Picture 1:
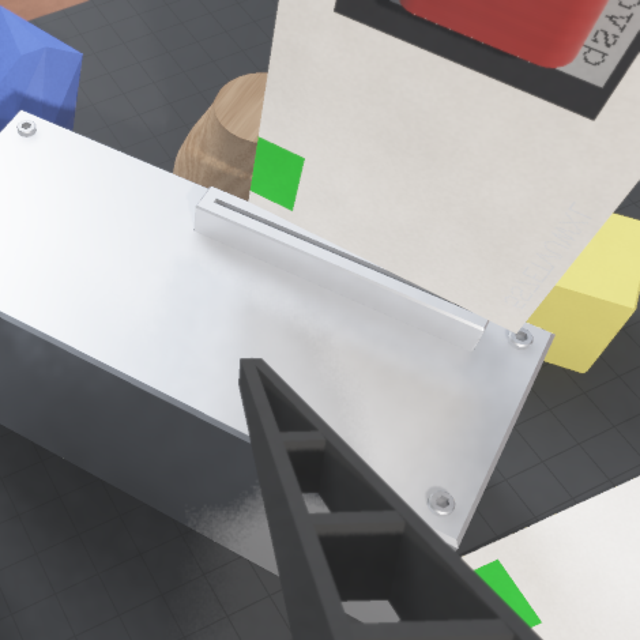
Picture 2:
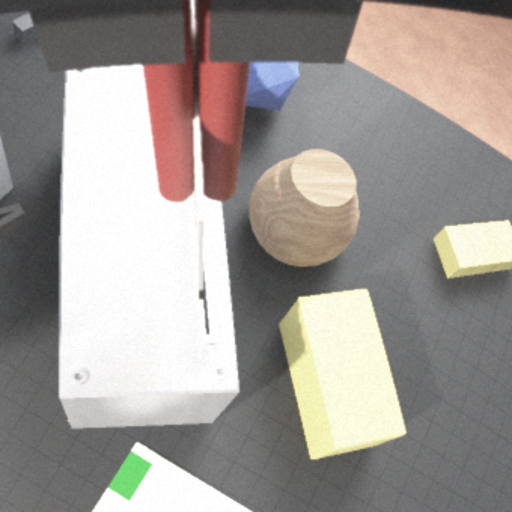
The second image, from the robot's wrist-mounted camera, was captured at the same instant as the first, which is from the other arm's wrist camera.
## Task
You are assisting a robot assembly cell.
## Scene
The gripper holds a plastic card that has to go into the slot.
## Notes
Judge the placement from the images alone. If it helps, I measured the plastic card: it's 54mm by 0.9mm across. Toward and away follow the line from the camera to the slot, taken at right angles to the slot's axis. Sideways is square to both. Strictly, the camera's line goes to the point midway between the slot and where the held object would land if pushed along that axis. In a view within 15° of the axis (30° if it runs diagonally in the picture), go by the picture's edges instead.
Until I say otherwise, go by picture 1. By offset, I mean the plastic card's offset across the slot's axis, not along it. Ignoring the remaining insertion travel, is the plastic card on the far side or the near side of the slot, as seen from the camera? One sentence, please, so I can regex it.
It is on the near side.
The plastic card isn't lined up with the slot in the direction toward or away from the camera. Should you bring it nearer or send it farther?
Farther
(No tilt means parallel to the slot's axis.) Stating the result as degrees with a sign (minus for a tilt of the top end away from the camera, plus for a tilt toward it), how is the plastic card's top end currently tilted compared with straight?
+8°
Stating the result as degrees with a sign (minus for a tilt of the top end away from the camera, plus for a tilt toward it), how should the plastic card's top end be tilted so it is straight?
-8°
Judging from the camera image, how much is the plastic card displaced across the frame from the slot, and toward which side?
7.2 mm toward the right
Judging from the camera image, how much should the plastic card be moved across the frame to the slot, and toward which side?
7.2 mm toward the left
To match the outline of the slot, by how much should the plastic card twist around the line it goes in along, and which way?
Anticlockwise, 2°.
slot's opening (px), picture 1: (339, 253)
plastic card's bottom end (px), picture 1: (377, 263)
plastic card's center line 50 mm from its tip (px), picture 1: (459, 69)
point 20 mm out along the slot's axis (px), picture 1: (362, 178)
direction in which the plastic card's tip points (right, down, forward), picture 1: [0.07, 0.37, 0.92]
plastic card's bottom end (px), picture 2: (196, 264)
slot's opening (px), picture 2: (200, 246)
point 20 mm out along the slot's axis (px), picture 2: (211, 212)
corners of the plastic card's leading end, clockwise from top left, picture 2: (191, 184), (194, 183), (201, 353), (197, 353)
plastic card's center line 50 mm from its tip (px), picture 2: (195, 176)
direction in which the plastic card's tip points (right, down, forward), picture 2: [0.02, 0.20, 0.98]
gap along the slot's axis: 4.2 mm
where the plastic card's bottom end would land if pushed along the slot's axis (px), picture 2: (194, 270)
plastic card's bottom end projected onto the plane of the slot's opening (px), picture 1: (372, 277)
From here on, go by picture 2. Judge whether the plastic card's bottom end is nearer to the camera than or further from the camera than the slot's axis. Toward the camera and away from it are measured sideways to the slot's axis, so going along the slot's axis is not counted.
nearer
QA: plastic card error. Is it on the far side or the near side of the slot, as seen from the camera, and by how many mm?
Near side, 8.1 mm
